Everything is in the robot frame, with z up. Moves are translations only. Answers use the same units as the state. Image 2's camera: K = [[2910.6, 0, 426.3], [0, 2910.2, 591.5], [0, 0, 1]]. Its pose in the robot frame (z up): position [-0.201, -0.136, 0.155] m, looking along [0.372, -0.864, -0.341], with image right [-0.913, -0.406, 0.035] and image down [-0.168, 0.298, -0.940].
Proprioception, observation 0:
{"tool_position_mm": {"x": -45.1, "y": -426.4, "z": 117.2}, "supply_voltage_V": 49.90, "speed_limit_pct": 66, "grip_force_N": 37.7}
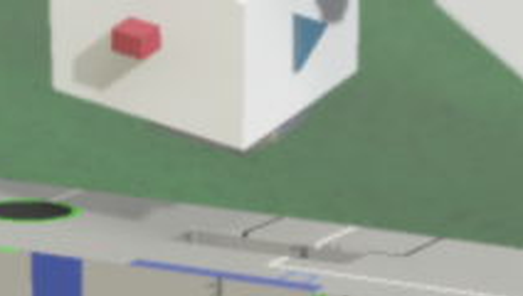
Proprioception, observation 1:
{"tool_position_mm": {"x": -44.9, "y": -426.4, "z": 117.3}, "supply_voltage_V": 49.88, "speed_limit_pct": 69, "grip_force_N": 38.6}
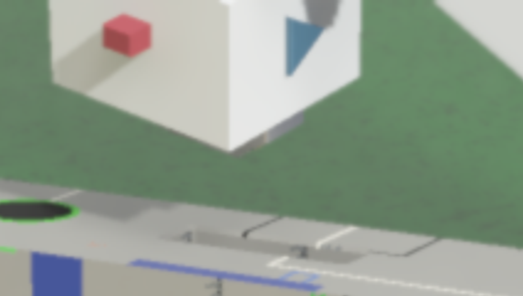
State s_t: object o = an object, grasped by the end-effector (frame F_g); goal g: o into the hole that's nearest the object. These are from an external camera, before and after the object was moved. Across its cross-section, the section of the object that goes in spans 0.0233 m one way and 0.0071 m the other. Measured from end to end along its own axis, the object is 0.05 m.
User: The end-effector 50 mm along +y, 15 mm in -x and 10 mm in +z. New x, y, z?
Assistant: {"x": -59.9, "y": -376.4, "z": 127.3}
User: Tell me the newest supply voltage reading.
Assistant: 49.88 V
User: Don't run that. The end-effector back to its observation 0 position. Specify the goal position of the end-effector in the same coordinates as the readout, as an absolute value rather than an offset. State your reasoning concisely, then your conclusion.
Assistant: Now at {"x": -44.9, "y": -426.4, "z": 117.3}
Move by {"x": -0.2, "y": 0.0, "z": -0.1}
x: -44.9 - 0.2 = -45.1
y: -426.4 + 0.0 = -426.4
z: 117.3 - 0.1 = 117.2
Answer: {"x": -45.1, "y": -426.4, "z": 117.2}
